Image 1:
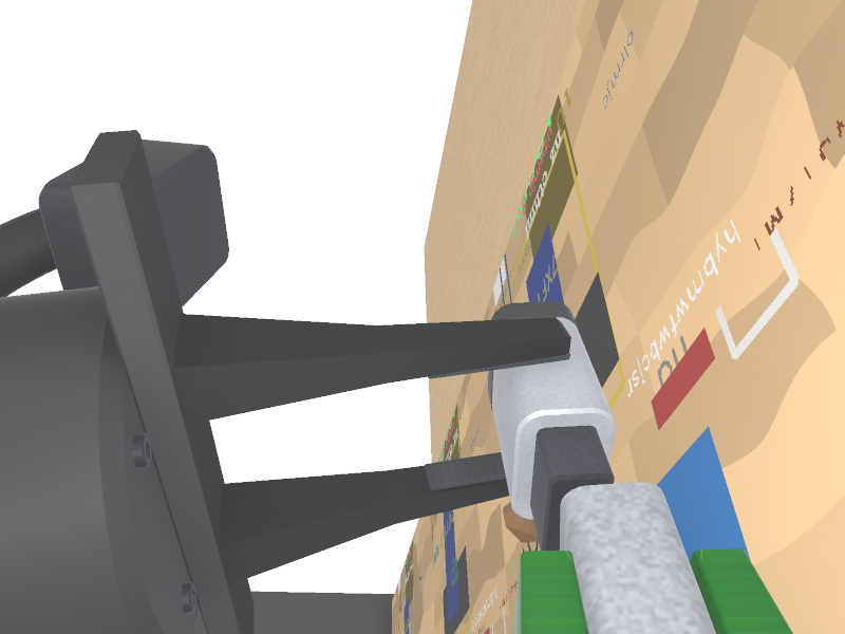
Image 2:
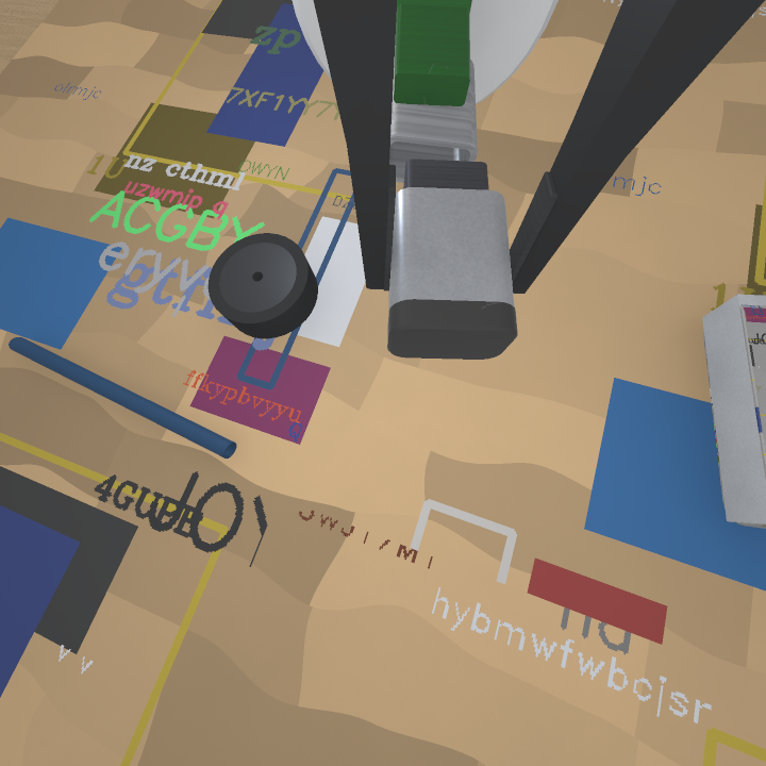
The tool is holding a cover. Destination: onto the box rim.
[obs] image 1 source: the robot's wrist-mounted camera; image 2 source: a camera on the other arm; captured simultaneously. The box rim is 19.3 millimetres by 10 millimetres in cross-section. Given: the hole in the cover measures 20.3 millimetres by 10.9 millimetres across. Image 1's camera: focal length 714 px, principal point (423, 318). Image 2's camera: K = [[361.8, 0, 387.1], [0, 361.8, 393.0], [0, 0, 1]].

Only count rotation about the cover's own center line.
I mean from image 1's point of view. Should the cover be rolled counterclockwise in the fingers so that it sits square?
no

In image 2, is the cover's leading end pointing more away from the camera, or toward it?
toward

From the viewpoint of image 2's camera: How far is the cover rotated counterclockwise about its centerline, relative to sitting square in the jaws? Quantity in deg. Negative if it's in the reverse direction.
-5
